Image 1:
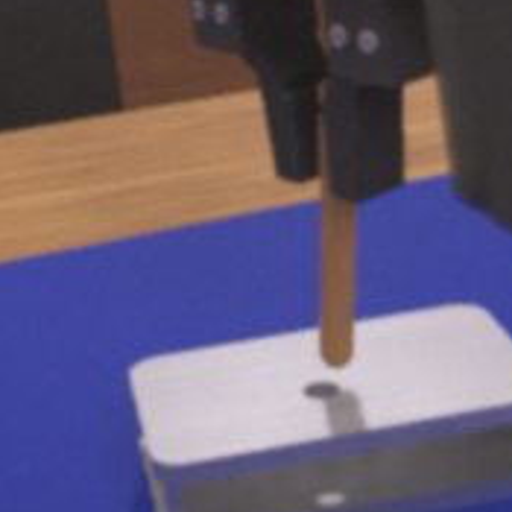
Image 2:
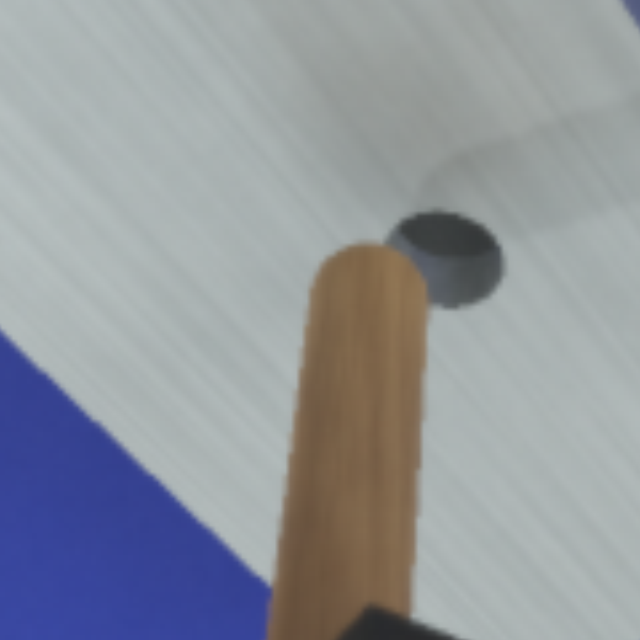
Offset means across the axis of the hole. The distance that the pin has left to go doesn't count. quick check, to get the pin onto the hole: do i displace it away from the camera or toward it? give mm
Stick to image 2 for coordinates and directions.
away from the camera, 1.7 mm
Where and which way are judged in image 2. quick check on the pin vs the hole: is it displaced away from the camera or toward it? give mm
toward the camera, 1.7 mm
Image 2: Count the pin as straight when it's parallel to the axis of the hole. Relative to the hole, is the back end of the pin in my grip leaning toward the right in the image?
Yes
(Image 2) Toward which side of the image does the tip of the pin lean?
Left
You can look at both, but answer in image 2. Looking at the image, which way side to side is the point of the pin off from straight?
Left
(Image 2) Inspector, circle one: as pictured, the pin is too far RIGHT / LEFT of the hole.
Left
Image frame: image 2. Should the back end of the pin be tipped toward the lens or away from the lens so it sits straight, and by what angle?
Away from the lens, 7°
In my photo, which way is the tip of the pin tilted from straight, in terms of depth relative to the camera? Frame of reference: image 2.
Away from the camera
